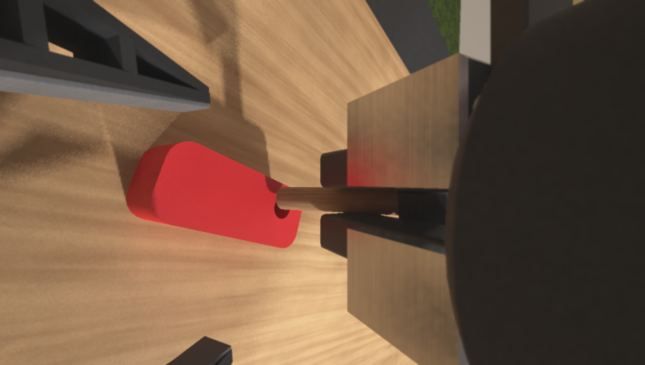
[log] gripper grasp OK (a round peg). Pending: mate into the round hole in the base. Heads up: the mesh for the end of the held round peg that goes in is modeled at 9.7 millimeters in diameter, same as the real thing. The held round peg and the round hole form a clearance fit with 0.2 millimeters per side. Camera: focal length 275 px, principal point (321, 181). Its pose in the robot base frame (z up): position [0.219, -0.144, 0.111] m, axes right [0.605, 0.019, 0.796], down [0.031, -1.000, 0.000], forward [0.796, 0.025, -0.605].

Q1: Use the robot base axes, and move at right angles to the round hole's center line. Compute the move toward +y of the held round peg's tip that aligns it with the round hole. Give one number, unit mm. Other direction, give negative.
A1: -5
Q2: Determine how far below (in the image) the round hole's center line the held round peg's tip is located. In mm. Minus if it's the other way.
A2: -4
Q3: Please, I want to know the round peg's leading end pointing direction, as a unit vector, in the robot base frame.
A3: [-0.13, -0.01, -0.99]
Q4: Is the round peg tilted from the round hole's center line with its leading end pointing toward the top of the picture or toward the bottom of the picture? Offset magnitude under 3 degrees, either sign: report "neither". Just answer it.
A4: neither
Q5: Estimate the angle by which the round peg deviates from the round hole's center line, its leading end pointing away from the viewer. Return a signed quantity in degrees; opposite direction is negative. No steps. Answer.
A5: -7
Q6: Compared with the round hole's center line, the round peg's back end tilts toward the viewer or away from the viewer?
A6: away
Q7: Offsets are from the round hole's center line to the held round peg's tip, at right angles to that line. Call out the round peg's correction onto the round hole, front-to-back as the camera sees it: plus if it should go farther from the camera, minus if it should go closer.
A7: +4 mm
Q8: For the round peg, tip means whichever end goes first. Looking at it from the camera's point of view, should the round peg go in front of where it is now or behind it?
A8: behind
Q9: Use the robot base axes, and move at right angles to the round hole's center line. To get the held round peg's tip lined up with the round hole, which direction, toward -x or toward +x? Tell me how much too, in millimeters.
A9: 4 mm +x
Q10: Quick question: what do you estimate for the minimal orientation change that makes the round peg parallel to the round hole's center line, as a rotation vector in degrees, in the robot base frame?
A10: [1, -7, 0]
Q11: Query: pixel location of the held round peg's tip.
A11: (283, 198)
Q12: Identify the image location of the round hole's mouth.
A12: (282, 207)
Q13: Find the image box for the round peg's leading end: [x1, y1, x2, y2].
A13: [276, 187, 289, 209]
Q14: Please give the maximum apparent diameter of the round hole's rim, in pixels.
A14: 22
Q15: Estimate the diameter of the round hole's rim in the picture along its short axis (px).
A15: 16
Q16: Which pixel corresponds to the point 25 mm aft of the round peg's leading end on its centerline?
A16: (334, 199)
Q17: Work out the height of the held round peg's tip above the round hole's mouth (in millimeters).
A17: 4
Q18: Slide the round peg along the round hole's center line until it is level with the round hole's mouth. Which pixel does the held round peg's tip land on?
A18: (276, 197)
